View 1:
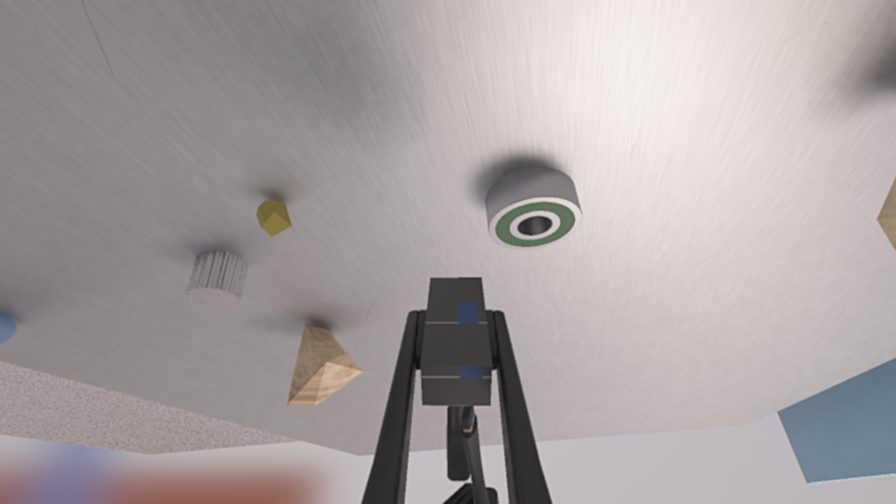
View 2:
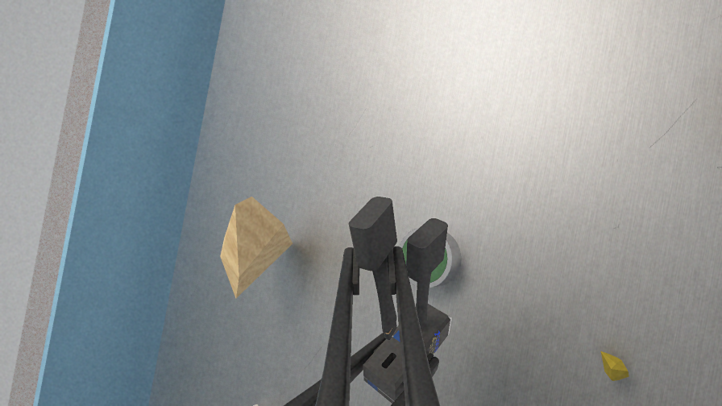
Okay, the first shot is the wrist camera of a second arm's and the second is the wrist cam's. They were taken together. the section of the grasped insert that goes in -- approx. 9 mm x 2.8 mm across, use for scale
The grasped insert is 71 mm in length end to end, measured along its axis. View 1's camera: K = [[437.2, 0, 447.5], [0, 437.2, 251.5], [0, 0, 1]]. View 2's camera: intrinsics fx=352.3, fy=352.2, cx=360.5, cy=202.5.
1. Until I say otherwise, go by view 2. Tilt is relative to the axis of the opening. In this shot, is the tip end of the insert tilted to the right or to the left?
It's tilted to the right.
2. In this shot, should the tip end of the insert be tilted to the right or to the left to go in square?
It should be tilted to the left.
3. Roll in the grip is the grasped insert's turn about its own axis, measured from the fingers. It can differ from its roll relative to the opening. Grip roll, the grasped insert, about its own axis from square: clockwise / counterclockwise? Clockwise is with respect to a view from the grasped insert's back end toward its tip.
clockwise
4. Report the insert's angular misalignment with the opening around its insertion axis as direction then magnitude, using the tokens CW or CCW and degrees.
CCW 11.2
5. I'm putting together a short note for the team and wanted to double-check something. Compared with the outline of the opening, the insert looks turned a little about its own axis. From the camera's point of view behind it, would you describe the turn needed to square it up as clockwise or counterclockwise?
Clockwise
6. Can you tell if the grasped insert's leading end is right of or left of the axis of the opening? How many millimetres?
right, 0.9 mm
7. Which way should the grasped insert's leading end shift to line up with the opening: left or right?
left
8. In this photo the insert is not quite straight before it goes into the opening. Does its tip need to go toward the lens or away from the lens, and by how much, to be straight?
Away from the lens, 2.9°
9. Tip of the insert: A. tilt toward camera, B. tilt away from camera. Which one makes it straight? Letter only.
B
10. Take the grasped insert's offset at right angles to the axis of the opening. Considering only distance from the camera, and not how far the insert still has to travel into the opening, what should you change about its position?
Move it closer to the camera
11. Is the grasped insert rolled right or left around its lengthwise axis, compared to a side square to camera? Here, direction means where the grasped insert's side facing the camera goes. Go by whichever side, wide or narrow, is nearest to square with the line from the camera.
left
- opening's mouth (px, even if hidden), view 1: [459, 387]
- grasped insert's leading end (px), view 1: [467, 409]
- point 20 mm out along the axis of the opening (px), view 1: [459, 434]
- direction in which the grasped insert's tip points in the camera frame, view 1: [-0.13, -0.91, -0.38]
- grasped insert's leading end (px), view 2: [391, 332]
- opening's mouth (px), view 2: [389, 360]
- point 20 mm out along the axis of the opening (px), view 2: [389, 336]
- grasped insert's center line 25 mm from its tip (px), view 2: [385, 296]
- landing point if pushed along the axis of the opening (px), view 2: [390, 349]
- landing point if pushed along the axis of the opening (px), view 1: [467, 376]
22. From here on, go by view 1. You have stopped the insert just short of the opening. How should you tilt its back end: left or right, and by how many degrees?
Left, 7.2°
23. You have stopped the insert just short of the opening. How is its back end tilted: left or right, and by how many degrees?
Right, 7.2°
